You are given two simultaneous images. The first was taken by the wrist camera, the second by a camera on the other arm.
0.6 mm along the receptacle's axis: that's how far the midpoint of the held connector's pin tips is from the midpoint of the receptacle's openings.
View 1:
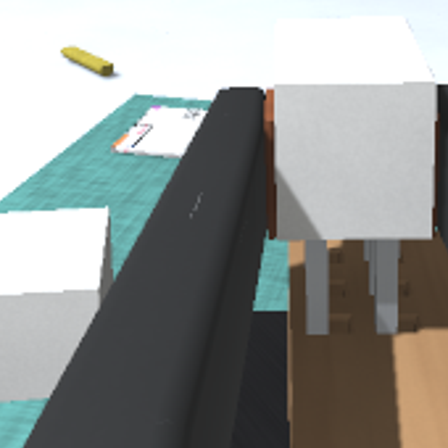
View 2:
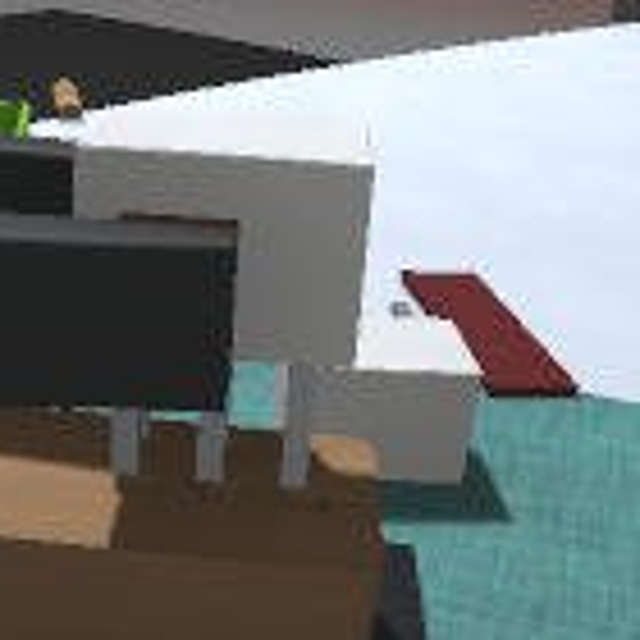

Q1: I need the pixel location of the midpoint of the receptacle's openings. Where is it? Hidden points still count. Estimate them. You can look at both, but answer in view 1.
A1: (363, 287)

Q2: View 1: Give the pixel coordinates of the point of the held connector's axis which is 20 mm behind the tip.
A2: (346, 193)

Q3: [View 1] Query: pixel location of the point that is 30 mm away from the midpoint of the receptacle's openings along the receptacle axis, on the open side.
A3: (367, 140)

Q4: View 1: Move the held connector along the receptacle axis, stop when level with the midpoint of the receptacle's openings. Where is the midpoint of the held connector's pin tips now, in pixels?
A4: (346, 292)

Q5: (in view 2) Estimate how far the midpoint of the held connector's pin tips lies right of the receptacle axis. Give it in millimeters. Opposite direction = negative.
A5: -1.7

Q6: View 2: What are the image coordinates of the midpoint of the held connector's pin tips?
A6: (213, 454)

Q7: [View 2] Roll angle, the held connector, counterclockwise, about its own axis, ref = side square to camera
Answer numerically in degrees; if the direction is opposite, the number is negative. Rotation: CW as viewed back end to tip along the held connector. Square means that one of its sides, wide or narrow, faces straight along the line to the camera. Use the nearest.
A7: -3

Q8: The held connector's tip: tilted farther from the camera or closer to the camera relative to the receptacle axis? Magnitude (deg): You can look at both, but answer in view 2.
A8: 1° closer

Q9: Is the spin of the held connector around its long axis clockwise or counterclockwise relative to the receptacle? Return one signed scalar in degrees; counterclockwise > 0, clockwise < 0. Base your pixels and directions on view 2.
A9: 0

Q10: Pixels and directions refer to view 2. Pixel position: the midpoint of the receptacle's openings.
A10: (223, 470)

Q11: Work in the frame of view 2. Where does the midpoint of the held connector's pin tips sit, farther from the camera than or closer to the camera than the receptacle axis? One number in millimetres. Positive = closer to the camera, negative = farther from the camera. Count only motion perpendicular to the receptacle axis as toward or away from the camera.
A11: -3.4

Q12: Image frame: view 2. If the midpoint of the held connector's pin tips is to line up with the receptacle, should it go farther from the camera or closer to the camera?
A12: Closer

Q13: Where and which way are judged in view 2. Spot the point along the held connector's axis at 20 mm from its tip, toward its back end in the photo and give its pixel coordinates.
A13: (219, 329)

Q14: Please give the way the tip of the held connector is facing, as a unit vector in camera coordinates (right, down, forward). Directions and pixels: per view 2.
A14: [-0.07, 0.91, 0.40]

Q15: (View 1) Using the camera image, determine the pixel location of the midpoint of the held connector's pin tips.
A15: (346, 289)

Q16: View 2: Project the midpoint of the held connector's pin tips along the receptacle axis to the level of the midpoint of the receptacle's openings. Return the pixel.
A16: (212, 458)

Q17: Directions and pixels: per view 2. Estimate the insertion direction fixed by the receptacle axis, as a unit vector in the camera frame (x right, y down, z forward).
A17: [-0.09, 0.90, 0.42]

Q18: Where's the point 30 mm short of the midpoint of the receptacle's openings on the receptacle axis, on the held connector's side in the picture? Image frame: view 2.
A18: (239, 277)

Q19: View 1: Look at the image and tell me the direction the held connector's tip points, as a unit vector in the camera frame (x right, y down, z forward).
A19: [0.02, 0.96, 0.28]
